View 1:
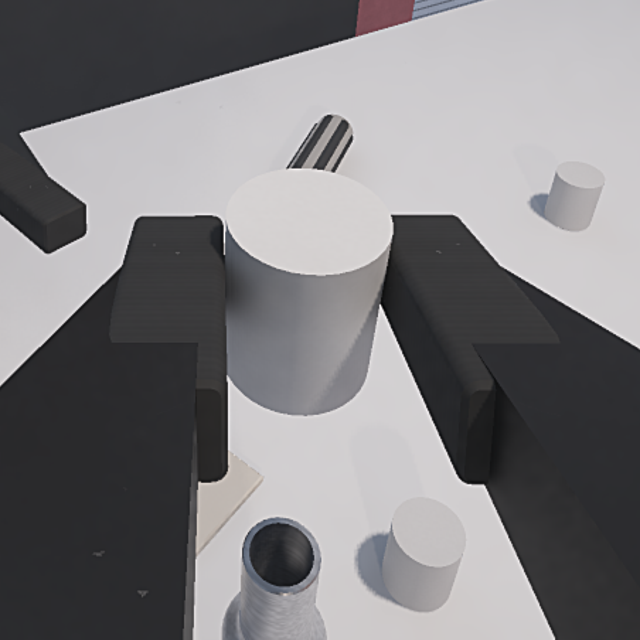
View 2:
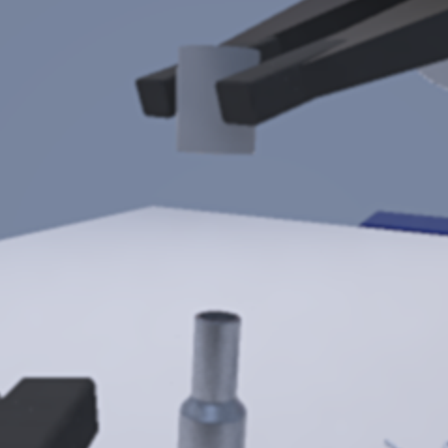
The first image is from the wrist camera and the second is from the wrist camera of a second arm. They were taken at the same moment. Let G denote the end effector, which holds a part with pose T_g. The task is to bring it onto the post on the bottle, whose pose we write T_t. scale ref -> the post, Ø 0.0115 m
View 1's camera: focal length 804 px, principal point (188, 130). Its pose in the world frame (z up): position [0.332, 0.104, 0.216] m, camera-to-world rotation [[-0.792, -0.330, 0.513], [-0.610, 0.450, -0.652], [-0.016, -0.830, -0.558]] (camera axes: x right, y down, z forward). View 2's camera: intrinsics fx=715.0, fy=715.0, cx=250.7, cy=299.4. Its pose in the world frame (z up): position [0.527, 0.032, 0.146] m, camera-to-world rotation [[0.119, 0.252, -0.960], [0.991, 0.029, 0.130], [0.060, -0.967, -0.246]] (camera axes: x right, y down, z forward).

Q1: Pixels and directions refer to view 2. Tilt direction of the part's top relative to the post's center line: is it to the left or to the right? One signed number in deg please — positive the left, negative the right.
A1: 0.8
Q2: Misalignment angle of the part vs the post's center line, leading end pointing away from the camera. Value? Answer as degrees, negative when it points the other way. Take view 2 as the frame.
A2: -0.3
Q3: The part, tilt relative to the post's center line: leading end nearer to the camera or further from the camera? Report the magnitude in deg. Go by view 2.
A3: Nearer, 0.3°
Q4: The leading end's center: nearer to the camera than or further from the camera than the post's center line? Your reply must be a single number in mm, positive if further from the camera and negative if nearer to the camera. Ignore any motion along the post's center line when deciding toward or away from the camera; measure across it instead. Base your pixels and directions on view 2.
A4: -2.3
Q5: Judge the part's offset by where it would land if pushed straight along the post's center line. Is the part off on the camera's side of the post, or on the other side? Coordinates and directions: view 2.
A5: the camera's side
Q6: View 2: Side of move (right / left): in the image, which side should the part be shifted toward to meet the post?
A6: Right
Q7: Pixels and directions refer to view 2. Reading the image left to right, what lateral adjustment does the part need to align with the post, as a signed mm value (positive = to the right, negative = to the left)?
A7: +2.5 mm
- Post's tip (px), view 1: (281, 553)
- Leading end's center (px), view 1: (294, 356)
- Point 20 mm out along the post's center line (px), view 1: (288, 472)
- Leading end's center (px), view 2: (215, 152)
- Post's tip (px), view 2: (218, 316)
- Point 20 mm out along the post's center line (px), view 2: (222, 234)
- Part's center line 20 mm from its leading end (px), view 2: (218, 59)
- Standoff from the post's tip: 39.0 mm
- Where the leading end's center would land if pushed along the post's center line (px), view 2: (207, 318)
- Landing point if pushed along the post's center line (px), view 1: (279, 531)
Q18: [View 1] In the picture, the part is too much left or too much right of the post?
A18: Too much left
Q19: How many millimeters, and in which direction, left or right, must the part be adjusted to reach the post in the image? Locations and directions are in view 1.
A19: 0.6 mm, right
